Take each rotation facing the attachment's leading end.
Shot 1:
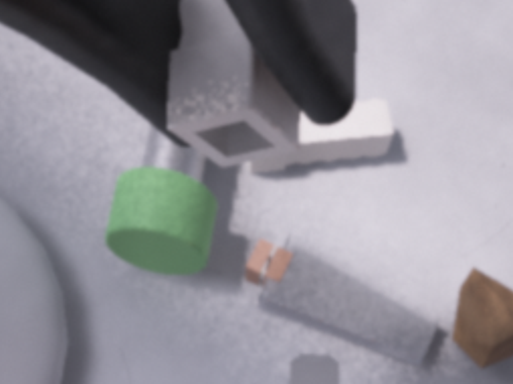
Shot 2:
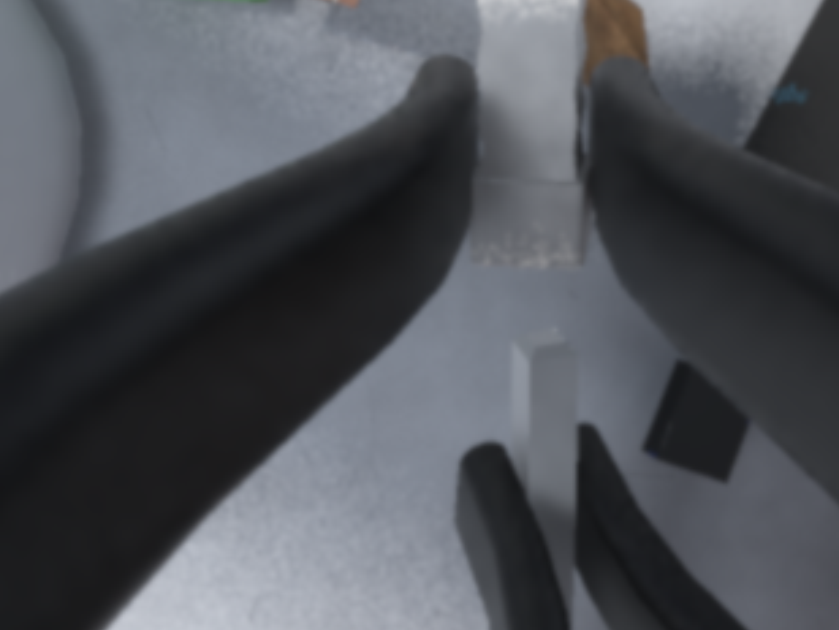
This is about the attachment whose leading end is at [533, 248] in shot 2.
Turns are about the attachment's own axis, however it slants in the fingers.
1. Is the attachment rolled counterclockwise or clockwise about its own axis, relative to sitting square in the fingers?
counterclockwise
